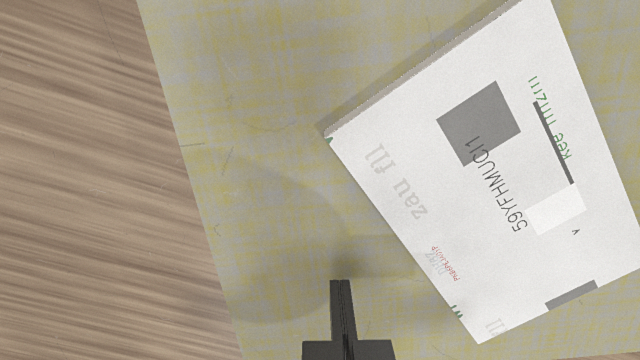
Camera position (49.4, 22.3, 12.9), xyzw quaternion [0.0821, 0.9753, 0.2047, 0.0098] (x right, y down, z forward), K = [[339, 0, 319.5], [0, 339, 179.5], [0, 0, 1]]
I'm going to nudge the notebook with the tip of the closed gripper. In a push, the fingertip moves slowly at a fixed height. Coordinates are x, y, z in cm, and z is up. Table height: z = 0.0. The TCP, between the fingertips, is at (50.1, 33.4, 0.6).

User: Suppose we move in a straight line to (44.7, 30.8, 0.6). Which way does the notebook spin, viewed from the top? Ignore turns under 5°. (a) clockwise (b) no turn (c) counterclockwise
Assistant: b

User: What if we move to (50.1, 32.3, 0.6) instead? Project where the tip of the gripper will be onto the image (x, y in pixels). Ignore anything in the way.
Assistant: (335, 272)
